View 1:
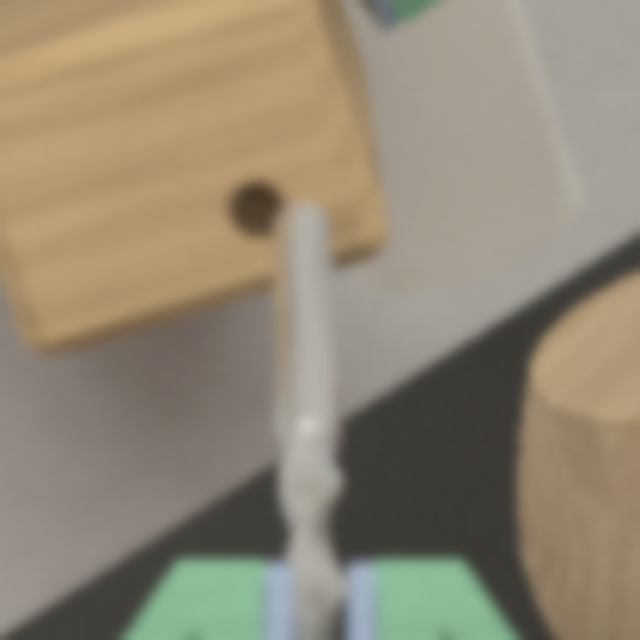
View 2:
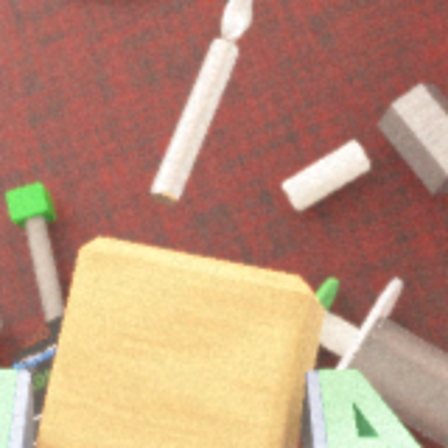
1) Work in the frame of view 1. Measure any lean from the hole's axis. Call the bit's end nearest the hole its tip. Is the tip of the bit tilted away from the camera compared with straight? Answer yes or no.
no

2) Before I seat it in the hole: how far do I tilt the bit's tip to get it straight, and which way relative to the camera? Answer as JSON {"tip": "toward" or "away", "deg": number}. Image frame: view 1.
{"tip": "away", "deg": 19}

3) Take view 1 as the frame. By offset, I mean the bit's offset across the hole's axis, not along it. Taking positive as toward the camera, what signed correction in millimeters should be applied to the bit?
-1.3 mm

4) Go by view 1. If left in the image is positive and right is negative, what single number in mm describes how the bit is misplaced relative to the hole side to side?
-2.8 mm
